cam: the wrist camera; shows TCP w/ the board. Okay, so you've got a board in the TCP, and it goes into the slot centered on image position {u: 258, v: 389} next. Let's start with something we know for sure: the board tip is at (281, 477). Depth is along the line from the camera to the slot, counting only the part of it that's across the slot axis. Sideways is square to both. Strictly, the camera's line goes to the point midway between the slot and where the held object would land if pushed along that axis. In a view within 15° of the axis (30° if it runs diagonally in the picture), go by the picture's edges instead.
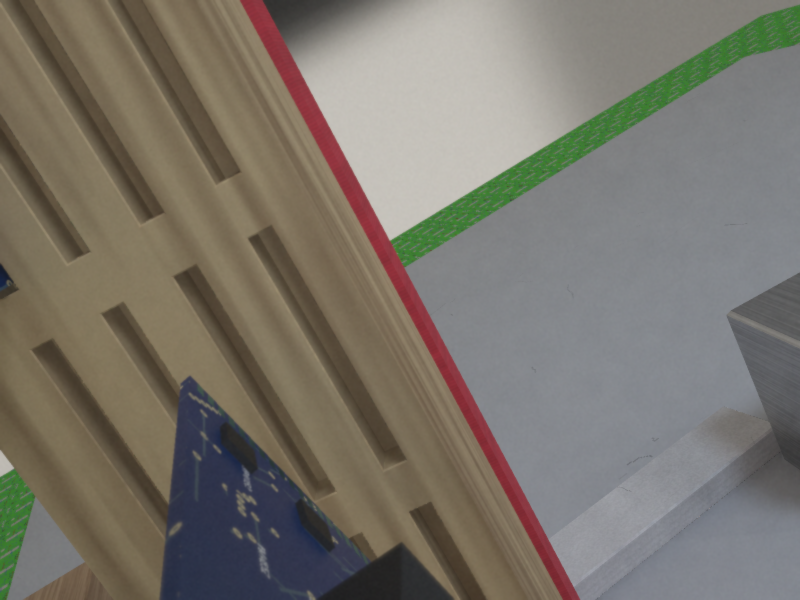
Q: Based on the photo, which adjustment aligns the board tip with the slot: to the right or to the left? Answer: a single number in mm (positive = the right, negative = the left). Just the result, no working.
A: -7.3
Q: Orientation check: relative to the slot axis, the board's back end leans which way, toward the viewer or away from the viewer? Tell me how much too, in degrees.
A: Toward, 13°
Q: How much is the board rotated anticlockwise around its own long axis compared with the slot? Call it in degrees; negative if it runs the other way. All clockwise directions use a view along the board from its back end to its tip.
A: 11
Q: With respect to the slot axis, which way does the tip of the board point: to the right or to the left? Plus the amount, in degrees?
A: Left, 10°
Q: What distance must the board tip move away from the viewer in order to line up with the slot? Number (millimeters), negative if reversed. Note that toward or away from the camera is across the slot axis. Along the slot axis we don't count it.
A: -6.6
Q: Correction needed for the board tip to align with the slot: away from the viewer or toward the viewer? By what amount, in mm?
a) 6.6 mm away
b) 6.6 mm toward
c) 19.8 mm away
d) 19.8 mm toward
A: b
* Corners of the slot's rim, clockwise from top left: (173, 277), (195, 265), (335, 492), (314, 502)
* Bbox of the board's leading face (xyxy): [181, 375, 372, 570]
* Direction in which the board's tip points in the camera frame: [-0.25, -0.16, 0.96]
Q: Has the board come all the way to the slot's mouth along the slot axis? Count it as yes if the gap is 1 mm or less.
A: No
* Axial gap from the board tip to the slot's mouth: 10.0 mm
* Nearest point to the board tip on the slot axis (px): (245, 421)
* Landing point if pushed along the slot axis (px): (291, 442)
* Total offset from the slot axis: 9.8 mm
